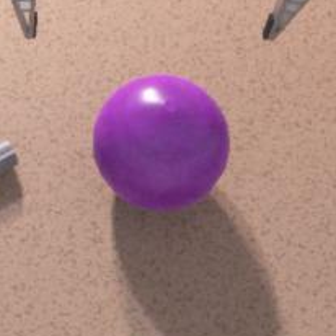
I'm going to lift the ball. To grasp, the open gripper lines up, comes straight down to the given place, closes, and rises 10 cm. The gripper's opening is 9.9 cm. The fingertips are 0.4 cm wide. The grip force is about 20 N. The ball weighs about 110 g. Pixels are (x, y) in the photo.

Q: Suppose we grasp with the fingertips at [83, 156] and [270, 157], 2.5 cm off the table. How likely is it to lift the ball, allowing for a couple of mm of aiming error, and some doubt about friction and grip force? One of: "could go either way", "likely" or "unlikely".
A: likely
